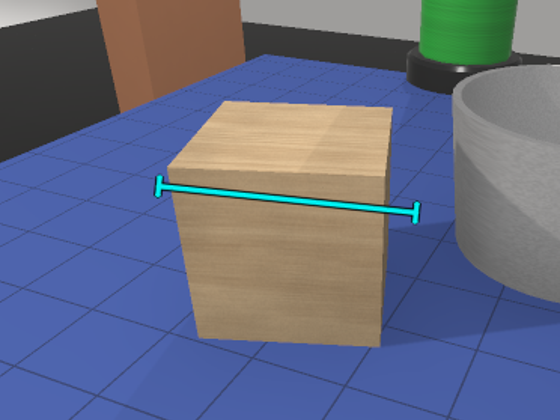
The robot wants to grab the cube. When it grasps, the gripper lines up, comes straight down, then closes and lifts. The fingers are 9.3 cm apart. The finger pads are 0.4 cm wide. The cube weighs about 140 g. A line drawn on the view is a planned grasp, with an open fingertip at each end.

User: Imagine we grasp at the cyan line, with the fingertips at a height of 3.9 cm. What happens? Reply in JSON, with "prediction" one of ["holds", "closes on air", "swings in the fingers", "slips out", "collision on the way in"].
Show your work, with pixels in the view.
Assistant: Open fingertips: (158, 186) and (416, 212)
Way in: clear.
The fingers overlap it by 2.4 cm from their tips.
Width at the pads: 6.3 cm
Once gripped, the pads press on it about 5° from head-on.
Weight: about 140 g
Center of mass: (298, 218), 0.1 cm horizontally from the middle of where it's gripped
The pads can hold that.
Answer: {"prediction": "holds"}
